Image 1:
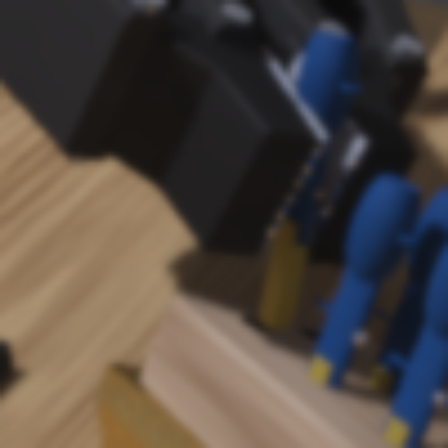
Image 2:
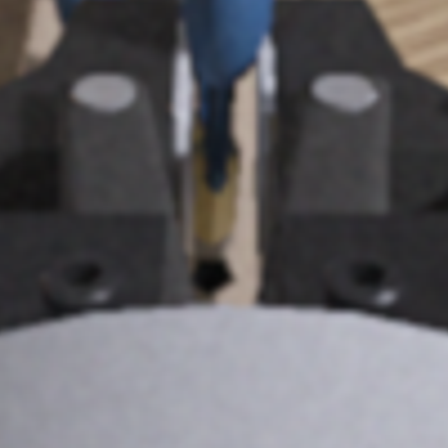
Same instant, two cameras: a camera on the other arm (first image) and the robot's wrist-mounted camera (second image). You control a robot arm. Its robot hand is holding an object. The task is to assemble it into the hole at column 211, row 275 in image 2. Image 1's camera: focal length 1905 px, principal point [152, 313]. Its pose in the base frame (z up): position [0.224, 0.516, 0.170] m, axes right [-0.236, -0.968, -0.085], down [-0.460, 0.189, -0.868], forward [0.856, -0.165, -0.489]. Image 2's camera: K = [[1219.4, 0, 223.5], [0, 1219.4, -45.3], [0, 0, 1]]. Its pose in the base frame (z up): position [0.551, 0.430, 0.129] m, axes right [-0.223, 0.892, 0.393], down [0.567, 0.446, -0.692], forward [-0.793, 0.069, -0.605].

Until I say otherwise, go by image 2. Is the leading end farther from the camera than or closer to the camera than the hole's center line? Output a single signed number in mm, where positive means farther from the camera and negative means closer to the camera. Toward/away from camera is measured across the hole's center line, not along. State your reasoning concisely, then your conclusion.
Image 2: leading end at [211, 230], hole at [211, 275]
Image 1: leading end at [274, 325], hole at [255, 325]
Let g be the gap along the axis, d the offset away from image 2's camera, and s the offset to the right in image 2
s ≈ 0.6 mm
In image 2 it looks 4.7 mm out along the axis: 0.57 g + 0.82 d = 4.7
In image 1 it looks 1.0 mm out along the axis: 0.97 g - 0.18 d - 0.18 s = 1.0
Solving: g = 2.0 mm, d = 4.4 mm
Final answer: +4.4
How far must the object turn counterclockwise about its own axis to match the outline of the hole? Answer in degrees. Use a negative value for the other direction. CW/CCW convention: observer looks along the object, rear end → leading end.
0
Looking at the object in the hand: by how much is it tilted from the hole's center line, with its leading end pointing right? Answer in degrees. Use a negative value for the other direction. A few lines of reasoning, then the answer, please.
Leading end at [211, 230]
30 mm back along its center line: [223, 59]
If it were straight, that would be at [186, 35]
The difference has a component of 33.3 px right
At about 10.87 px/mm, that's 33.3 / 10.87 = 3.1 mm
Its rear end leans asin(3.1 / 30) = 6° that way, so its leading end points left
Final answer: -6
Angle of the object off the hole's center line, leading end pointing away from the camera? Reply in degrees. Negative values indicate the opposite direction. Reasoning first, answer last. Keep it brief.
Leading end at [211, 230]
30 mm back along its center line: [223, 59]
If it were straight, that would be at [186, 35]
The difference has a component of 25.4 px closer to the camera
At about 7.73 px/mm, that's 25.4 / 7.73 = 3.3 mm
Its rear end leans asin(3.3 / 30) = 6° that way, so its leading end points farther from the camera
Final answer: +6
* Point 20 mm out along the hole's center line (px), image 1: [301, 203]
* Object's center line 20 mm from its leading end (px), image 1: [301, 196]
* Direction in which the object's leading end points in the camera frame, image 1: [-0.19, 0.95, 0.25]
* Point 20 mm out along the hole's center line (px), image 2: [195, 155]
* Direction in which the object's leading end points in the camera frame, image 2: [-0.04, 0.69, 0.73]
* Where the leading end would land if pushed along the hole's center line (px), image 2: [212, 241]
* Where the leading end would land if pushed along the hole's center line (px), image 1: [269, 337]
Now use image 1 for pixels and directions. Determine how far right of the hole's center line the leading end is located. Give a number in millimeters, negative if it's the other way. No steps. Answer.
+2.7
